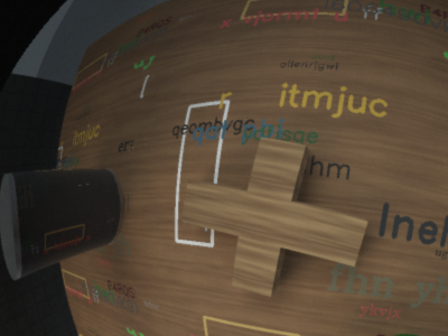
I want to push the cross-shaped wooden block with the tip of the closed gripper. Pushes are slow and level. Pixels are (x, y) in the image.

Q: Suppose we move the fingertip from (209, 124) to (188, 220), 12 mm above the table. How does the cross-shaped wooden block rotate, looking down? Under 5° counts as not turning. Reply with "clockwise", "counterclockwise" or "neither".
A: counterclockwise
